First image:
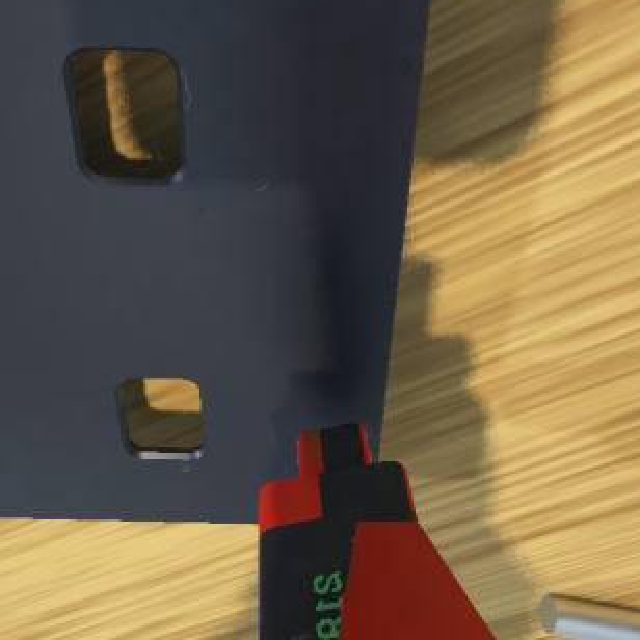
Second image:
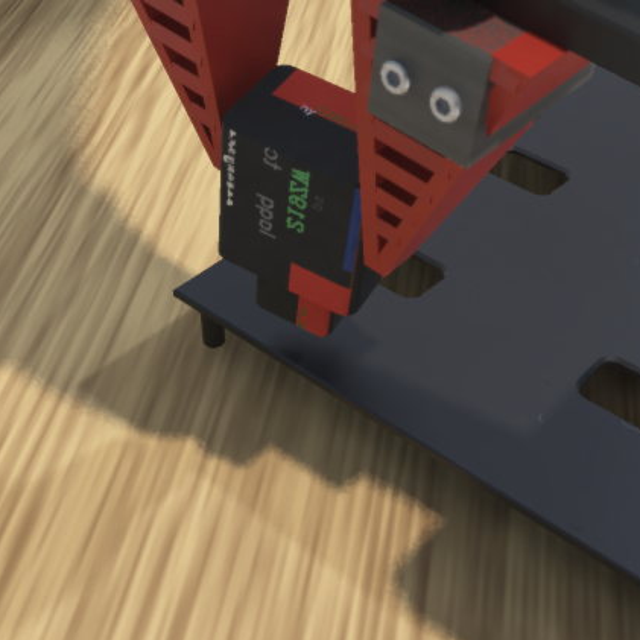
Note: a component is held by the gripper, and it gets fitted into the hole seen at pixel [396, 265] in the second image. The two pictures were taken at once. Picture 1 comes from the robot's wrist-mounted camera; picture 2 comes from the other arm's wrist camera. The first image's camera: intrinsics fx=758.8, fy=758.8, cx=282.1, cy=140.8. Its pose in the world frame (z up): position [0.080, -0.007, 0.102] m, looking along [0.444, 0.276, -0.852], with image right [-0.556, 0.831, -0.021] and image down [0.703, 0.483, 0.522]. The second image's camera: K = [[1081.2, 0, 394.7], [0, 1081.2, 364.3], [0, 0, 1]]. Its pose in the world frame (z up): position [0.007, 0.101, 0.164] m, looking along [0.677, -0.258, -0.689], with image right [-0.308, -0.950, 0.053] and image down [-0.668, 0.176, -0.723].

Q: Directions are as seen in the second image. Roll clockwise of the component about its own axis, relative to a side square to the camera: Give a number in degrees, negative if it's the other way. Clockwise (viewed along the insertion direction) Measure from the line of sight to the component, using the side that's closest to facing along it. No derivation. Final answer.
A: 24

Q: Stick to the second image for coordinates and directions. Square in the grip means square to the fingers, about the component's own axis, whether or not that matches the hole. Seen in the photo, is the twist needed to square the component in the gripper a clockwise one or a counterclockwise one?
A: It's a clockwise twist.

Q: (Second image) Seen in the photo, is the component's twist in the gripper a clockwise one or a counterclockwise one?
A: It's a counterclockwise twist.

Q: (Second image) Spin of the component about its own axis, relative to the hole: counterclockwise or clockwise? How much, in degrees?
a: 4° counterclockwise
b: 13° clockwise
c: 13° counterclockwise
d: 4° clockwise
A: c

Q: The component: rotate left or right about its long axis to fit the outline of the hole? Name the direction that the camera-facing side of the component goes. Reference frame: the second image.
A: left

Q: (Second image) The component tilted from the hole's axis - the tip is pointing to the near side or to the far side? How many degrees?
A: far side, 8°

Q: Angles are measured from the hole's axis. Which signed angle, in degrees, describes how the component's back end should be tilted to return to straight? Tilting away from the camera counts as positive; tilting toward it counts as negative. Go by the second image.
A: +8°

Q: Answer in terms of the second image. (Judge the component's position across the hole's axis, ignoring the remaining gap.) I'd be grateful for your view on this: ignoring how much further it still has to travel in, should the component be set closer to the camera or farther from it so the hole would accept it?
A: farther

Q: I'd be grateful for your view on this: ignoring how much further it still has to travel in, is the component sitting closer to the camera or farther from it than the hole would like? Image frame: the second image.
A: closer

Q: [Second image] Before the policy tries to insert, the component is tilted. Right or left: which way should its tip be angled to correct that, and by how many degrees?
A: Right, 5 degrees

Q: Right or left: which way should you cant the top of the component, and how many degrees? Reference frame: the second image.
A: Left, 5 degrees
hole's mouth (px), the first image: (162, 420)
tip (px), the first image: (338, 464)
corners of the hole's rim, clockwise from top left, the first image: (117, 381), (197, 383), (203, 457), (128, 455)
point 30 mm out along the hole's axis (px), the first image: (128, 600)
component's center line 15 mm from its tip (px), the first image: (348, 544)
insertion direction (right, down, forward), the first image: [0.02, -0.52, 0.85]
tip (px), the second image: (302, 305)
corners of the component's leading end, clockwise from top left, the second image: (280, 272), (350, 306), (325, 339), (253, 304)
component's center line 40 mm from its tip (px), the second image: (321, 151)
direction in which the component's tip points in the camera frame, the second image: [-0.15, 0.62, 0.77]
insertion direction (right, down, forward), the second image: [-0.05, 0.72, 0.69]
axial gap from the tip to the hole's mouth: 7.6 mm
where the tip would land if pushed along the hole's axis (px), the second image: (302, 333)
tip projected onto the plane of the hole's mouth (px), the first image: (336, 425)

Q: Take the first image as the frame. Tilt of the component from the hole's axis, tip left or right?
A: left
